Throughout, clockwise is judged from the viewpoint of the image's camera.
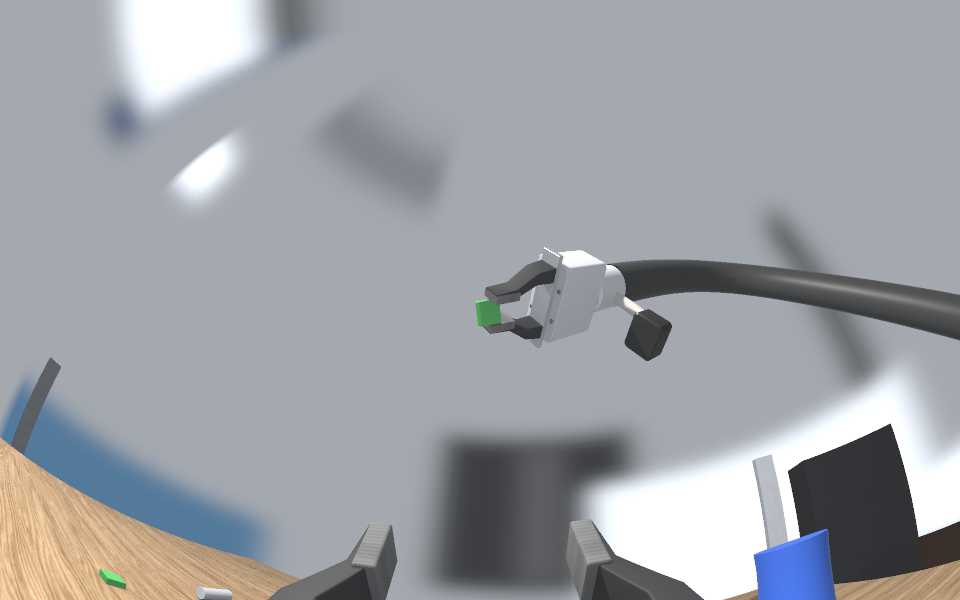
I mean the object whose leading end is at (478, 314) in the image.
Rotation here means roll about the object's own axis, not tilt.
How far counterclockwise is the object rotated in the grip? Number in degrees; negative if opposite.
+27
